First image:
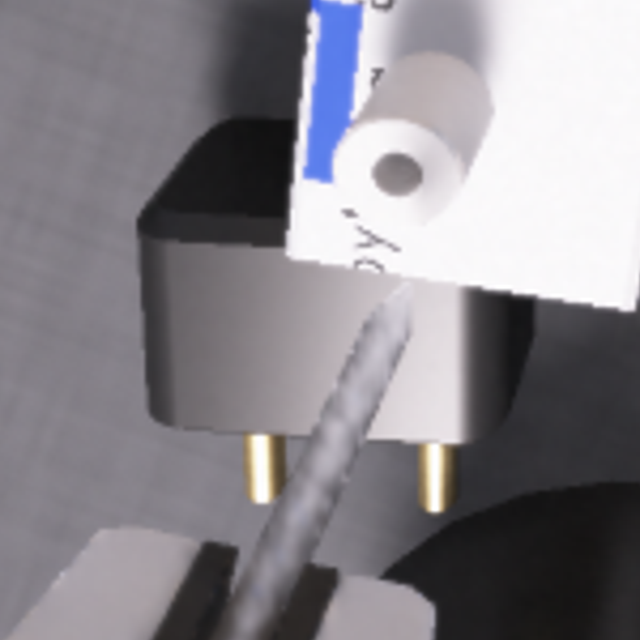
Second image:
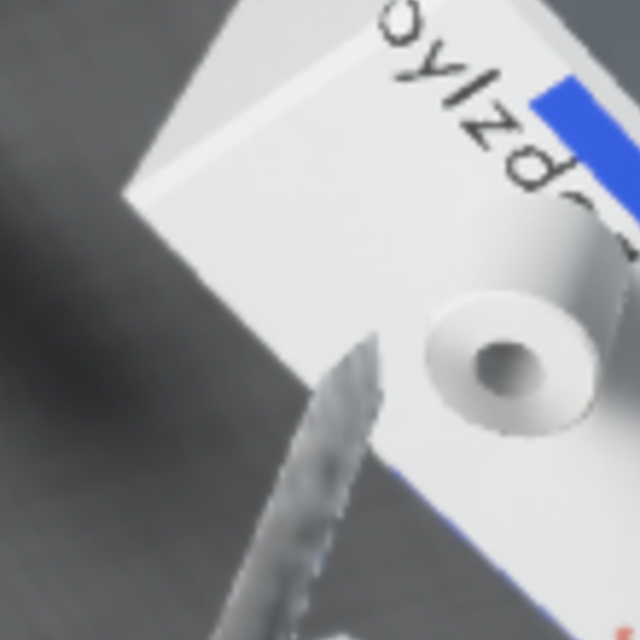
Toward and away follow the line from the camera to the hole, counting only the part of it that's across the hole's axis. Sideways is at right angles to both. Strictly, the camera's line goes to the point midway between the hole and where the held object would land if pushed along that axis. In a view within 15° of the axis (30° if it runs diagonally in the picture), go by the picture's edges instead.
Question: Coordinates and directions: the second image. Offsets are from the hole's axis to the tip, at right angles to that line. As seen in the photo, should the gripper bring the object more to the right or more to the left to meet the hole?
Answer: It should bring it more to the right.
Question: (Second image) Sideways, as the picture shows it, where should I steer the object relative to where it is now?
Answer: Further right
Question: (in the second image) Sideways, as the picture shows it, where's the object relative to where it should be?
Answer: Too far left
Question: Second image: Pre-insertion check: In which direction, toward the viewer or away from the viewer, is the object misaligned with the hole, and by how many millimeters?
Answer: Toward the viewer, 1.6 mm
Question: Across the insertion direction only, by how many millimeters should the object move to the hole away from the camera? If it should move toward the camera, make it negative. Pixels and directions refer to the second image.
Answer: +1.6 mm
